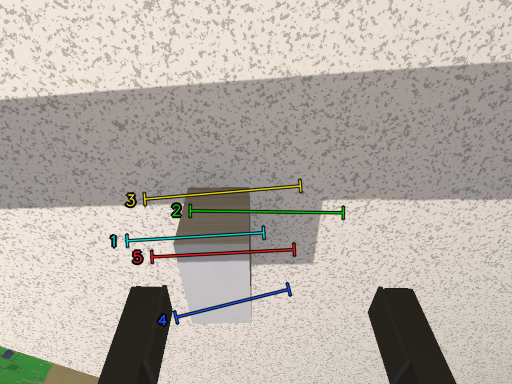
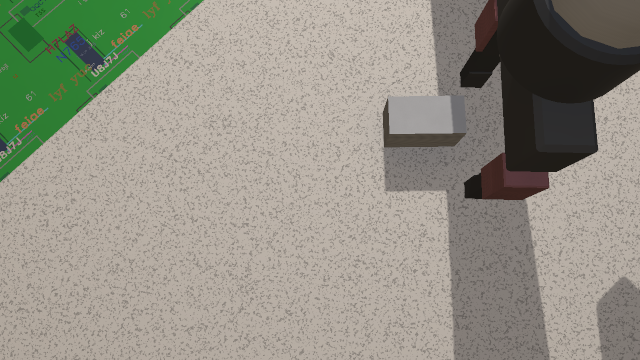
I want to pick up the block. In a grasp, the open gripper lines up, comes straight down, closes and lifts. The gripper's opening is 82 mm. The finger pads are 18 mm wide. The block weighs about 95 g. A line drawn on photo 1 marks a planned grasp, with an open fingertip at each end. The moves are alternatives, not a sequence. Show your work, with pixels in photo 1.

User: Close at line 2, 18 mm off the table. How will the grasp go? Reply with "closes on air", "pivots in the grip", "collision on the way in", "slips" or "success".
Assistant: Open fingertips: (190, 210) and (343, 212)
Way in: a finger hits the block at (180, 244).
Answer: collision on the way in

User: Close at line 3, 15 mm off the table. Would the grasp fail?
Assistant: Open fingertips: (144, 199) and (300, 186)
Way in: clear.
The fingers overlap it by 29 mm from their tips.
They only catch its edge, so the first finger pushes it aside.
Answer: Yes.

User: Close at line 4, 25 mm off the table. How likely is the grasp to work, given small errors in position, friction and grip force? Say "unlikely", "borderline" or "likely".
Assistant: Open fingertips: (176, 317) and (288, 289)
Way in: clear.
The fingers overlap it by 19 mm from their tips.
They meet a corner or a slope.
That's too steep for friction to hold.
Answer: unlikely
